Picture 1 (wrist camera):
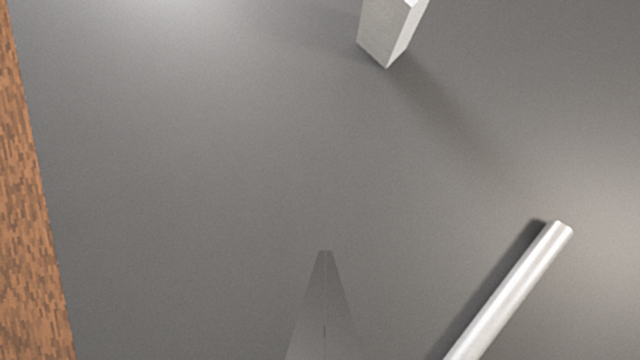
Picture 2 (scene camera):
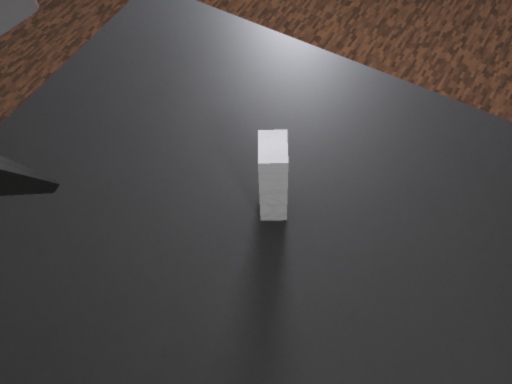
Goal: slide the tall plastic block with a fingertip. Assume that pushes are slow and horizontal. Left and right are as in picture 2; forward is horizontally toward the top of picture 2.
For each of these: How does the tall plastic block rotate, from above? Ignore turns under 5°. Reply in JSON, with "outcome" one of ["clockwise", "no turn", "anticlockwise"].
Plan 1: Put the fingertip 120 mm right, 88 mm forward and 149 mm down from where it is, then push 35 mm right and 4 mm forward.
{"outcome": "clockwise"}
